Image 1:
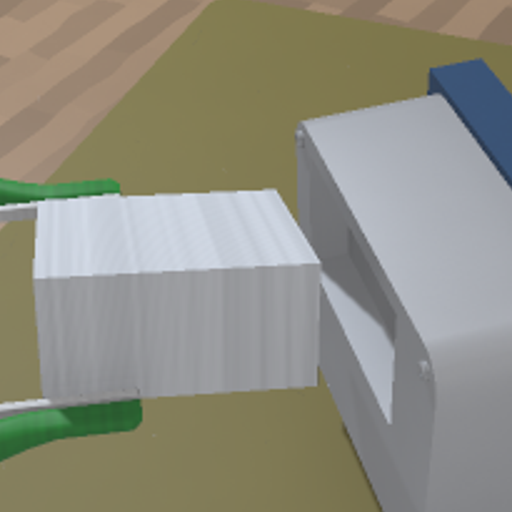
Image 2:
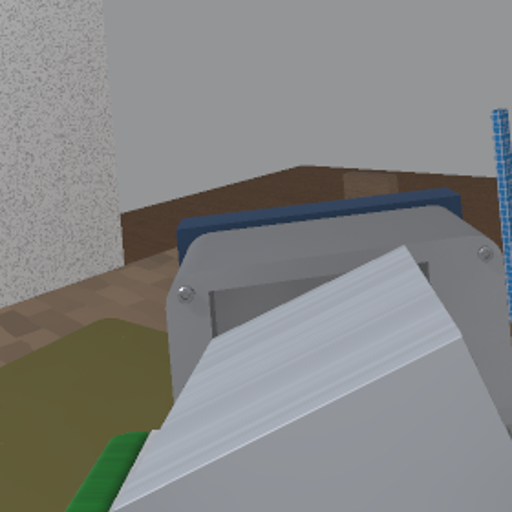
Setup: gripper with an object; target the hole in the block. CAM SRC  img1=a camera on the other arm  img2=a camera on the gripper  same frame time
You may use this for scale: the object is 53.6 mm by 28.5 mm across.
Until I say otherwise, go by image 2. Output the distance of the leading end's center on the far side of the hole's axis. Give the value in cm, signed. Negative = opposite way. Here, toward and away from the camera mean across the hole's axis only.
-0.53
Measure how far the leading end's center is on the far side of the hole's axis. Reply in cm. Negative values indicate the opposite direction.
-0.53
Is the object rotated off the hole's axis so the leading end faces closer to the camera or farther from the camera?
farther
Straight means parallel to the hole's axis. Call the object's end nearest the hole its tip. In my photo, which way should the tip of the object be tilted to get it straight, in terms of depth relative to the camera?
Toward the camera
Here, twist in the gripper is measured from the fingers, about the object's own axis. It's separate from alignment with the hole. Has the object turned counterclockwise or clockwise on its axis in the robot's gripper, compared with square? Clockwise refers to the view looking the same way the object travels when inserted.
counterclockwise
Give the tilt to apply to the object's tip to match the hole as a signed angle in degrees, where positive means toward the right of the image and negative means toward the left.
-6°
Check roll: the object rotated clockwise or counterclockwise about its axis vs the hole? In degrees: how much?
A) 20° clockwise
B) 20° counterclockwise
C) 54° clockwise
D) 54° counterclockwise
B
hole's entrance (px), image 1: (348, 284)
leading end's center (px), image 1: (295, 280)
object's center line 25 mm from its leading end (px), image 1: (189, 286)
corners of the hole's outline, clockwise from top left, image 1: (309, 152), (396, 315), (390, 426), (310, 261)
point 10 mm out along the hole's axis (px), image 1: (308, 293)
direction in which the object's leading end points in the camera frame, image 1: [0.99, -0.06, 0.12]
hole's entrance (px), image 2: (327, 341)
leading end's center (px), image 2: (333, 345)
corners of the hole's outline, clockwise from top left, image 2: (208, 291), (428, 261), (439, 388), (220, 425)
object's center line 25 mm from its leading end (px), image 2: (333, 395)
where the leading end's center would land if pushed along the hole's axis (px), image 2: (326, 321)
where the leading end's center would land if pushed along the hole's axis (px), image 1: (349, 268)
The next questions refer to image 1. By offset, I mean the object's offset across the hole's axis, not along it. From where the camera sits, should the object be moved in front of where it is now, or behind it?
behind
